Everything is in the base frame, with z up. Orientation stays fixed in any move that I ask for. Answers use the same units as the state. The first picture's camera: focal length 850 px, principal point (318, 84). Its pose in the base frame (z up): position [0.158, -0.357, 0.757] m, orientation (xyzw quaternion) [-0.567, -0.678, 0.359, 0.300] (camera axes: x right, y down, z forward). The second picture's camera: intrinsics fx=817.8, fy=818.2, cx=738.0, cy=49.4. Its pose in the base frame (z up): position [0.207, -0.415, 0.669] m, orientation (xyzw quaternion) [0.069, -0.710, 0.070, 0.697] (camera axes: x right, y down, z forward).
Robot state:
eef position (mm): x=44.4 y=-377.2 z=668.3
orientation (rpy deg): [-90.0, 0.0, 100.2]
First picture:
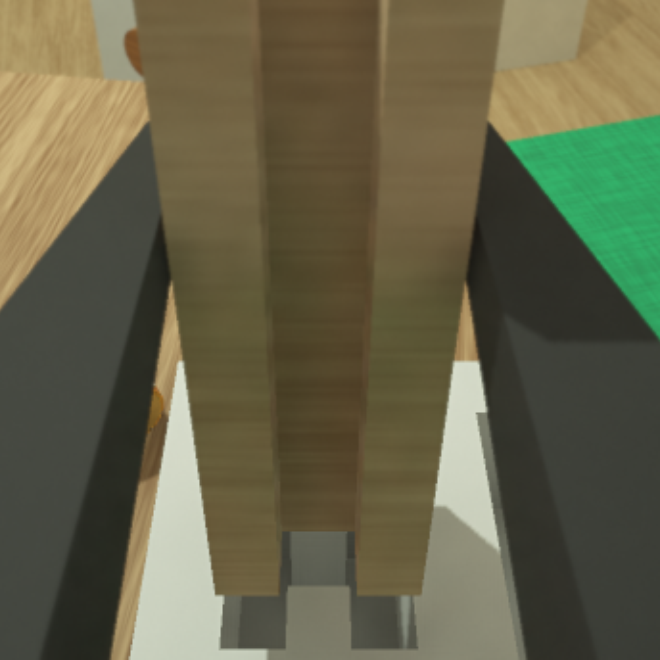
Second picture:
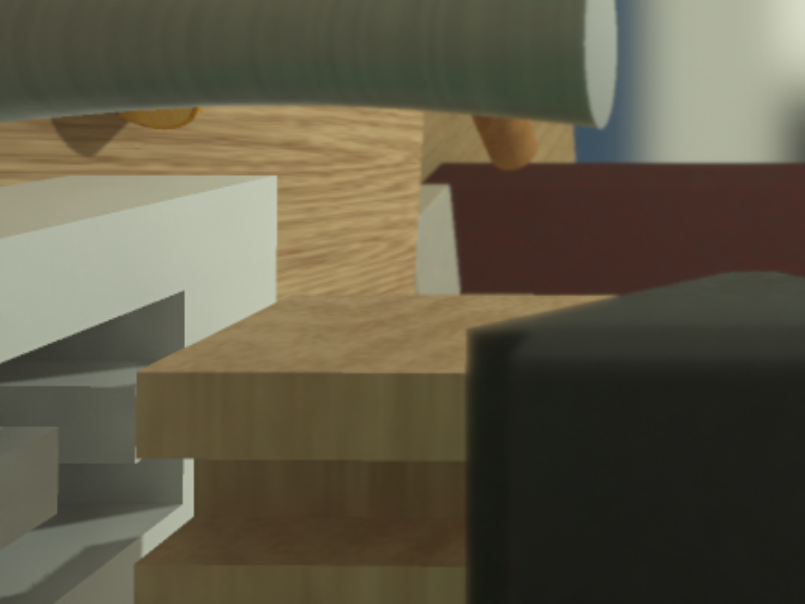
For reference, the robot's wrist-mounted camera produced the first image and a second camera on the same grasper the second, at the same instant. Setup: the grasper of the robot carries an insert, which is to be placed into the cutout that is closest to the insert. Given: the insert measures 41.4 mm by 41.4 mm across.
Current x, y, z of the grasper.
x=44.4 y=-377.2 z=668.3
